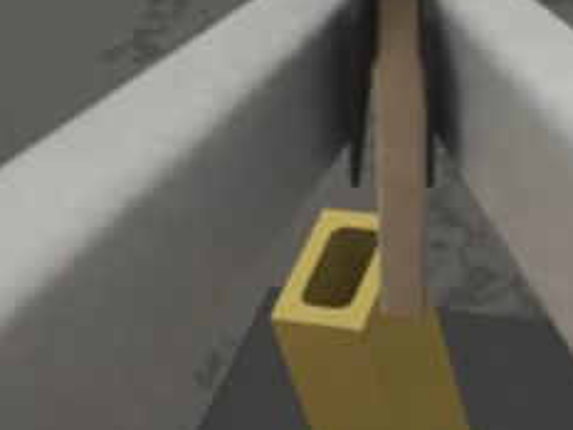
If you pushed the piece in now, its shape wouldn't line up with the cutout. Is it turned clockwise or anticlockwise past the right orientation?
It's turned anticlockwise past it.
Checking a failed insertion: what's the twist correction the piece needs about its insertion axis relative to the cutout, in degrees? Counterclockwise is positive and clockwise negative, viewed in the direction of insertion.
-18.6°
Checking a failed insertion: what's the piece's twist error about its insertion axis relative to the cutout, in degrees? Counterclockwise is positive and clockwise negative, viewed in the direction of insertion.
18.6°
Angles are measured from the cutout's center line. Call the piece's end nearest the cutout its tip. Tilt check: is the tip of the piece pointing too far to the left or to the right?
left
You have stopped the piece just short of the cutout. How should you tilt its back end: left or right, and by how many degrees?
Left, 10.8°
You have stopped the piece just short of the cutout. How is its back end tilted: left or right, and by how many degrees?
Right, 10.8°
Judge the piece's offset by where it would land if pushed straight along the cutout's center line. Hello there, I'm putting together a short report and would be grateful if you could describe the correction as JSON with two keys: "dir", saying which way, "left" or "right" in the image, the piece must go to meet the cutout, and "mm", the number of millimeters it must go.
{"dir": "left", "mm": 5.3}
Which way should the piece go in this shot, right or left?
It should go left.
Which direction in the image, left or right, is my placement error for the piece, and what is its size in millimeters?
Right, 5.3 mm
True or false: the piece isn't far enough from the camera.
True
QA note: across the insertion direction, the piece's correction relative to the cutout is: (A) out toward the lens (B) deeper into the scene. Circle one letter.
B
